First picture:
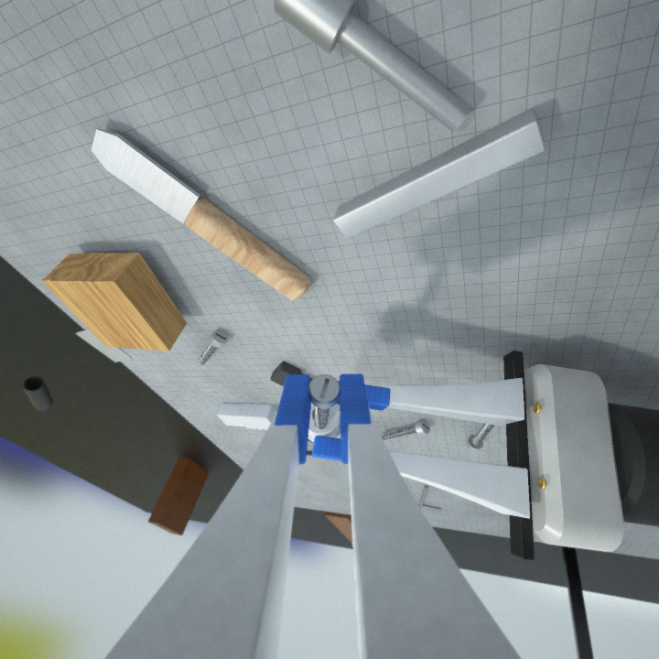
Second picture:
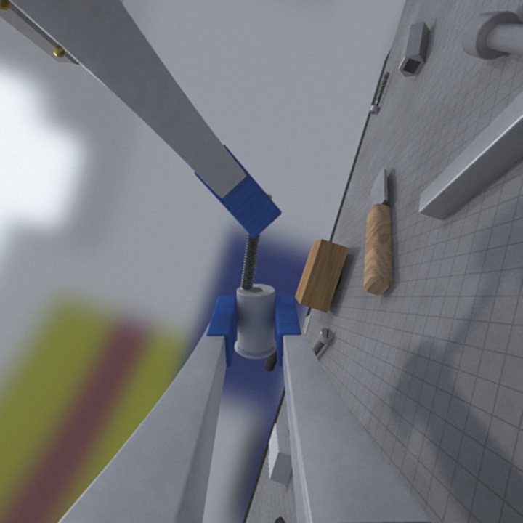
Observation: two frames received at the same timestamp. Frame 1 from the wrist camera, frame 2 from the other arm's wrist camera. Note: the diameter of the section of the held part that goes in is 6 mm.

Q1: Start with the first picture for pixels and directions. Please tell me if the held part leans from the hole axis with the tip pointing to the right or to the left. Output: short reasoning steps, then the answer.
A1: Tip at (320, 423)
30 mm back along its center line: (323, 401)
If it were straight, that would be at (317, 411)
The difference has a component of 5.4 px to the right
At about 2.58 px/mm, that's 5.4 / 2.58 = 2.1 mm
Its back end leans asin(2.1 / 30) = 4° that way, so its tip points to the left
Answer: Left

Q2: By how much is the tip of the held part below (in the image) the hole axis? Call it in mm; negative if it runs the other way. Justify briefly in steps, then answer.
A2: Tip at (320, 423), hole at (320, 414)
Gap along the axis ≈ 0.5 mm
Pushed straight in, it lands at (320, 423)
Its miss has a component of 9.8 px toward the bottom of the picture
Scale that way ≈ 2.19 px/mm
Offset = 9.8 / 2.19 = 4.5 mm
Answer: 4.5

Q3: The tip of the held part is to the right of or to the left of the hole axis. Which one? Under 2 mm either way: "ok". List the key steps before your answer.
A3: Tip at (320, 423), hole at (320, 414)
Gap along the axis ≈ 0.5 mm
Pushed straight in, it lands at (320, 423)
Its miss has a component of 0.5 px to the right
Scale that way ≈ 2.16 px/mm
Offset = 0.5 / 2.16 = 0.2 mm
Answer: ok

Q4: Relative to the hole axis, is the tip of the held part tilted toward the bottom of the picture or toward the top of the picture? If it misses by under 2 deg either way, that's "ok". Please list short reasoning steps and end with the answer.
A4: Tip at (320, 423)
30 mm back along its center line: (323, 401)
If it were straight, that would be at (317, 411)
The difference has a component of 10.0 px toward the top of the picture
At about 2.58 px/mm, that's 10.0 / 2.58 = 3.9 mm
Its back end leans asin(3.9 / 30) = 7° that way, so its tip points toward the bottom of the picture
Answer: Down
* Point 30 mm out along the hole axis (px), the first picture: (317, 400)
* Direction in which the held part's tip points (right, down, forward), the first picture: [-0.07, 0.49, 0.87]
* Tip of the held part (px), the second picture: (246, 288)
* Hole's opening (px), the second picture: (255, 289)
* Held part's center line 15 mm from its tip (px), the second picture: (250, 258)
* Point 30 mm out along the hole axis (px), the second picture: (255, 226)
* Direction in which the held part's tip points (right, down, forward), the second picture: [-0.14, 0.95, 0.29]
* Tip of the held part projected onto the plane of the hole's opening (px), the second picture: (246, 290)

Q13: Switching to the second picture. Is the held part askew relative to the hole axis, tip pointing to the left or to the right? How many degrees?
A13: 8 deg left

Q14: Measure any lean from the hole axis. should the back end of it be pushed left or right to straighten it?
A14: left

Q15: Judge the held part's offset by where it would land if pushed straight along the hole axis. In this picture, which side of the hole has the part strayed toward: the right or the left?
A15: It has strayed toward the left.
